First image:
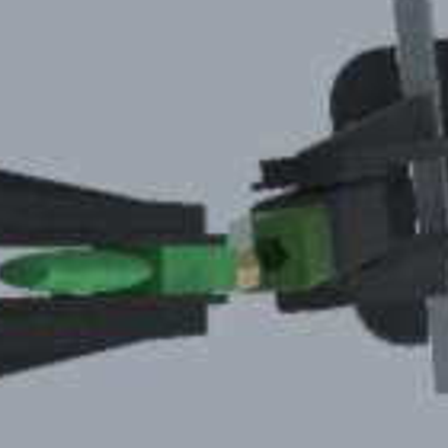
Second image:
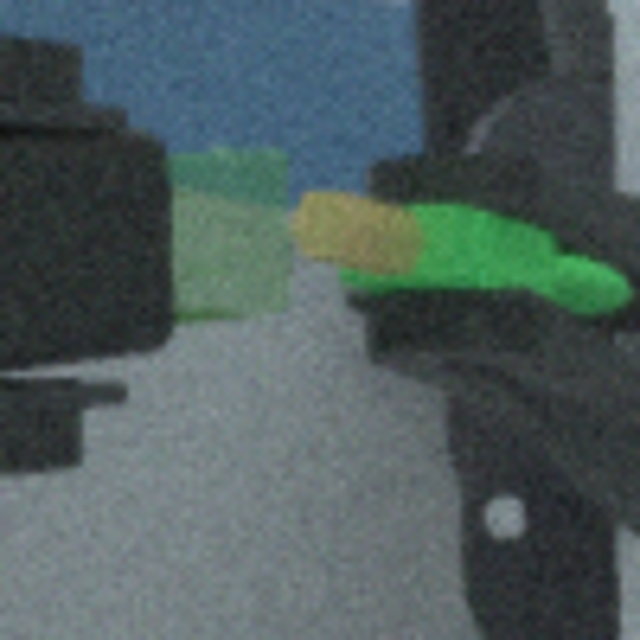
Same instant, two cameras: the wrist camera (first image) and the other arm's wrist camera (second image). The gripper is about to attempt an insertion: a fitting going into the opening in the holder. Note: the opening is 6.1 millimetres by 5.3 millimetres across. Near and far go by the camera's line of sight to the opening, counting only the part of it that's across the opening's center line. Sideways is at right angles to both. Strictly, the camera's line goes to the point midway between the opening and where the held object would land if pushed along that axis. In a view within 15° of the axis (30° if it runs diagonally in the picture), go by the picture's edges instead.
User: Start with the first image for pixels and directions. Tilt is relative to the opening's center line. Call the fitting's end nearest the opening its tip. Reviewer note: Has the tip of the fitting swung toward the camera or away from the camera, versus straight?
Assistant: The tip has swung 3° toward the camera.
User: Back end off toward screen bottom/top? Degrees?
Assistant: Toward screen top, 11°
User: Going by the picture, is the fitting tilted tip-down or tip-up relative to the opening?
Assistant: tip-down
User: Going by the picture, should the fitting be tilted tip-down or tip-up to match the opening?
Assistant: tip-up
